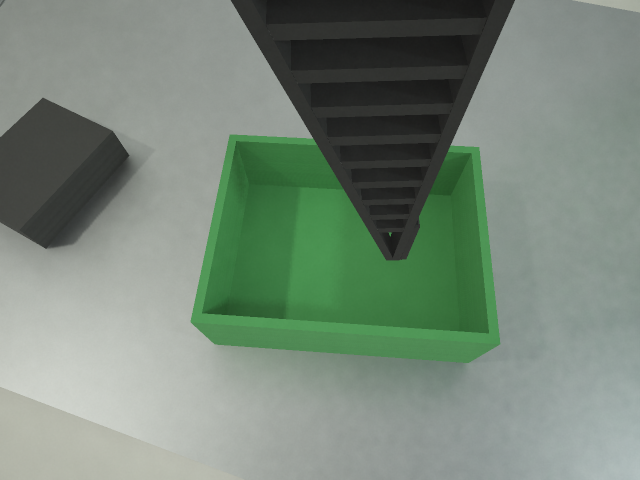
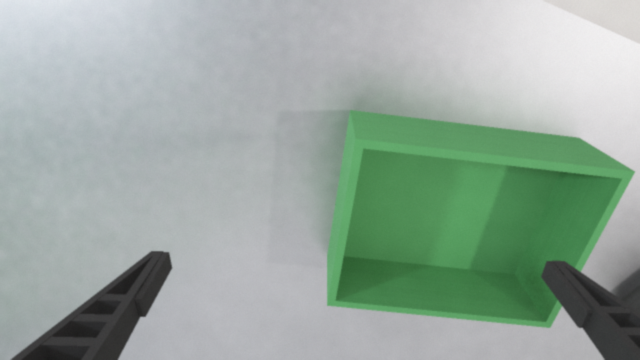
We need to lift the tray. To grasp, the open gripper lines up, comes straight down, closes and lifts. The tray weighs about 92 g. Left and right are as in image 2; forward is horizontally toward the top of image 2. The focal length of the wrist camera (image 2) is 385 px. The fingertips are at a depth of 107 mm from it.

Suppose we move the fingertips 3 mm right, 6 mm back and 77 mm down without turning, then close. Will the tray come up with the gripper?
Yes.

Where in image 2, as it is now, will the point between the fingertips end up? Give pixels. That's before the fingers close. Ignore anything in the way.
[350, 167]

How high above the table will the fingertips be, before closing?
34 mm

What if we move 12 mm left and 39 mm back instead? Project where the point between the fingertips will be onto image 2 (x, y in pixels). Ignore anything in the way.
[314, 359]

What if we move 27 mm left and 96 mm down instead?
[288, 139]

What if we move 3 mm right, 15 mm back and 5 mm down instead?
[361, 291]

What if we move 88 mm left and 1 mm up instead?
[40, 263]
